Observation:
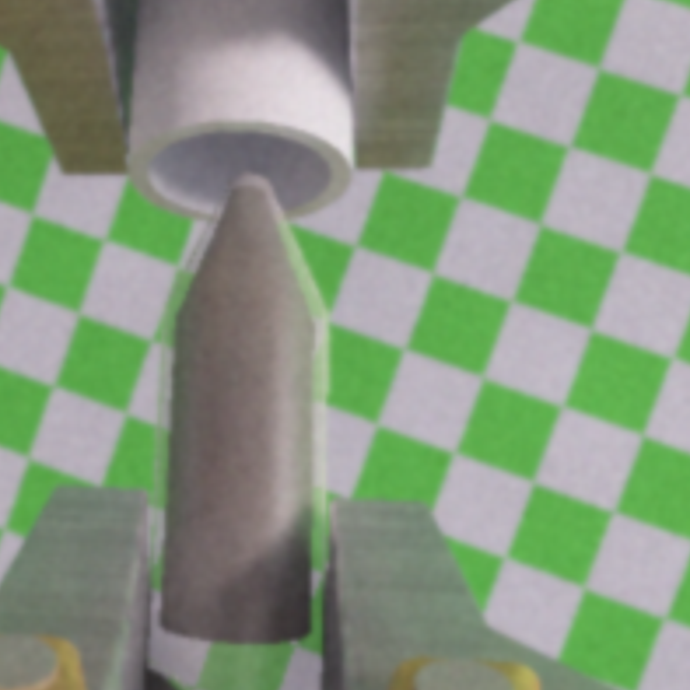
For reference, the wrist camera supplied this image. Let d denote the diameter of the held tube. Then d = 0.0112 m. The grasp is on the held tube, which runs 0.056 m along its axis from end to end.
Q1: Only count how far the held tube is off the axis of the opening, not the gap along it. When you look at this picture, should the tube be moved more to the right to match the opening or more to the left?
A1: left
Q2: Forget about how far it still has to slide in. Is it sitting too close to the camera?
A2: Yes
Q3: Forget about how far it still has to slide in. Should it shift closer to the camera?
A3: No
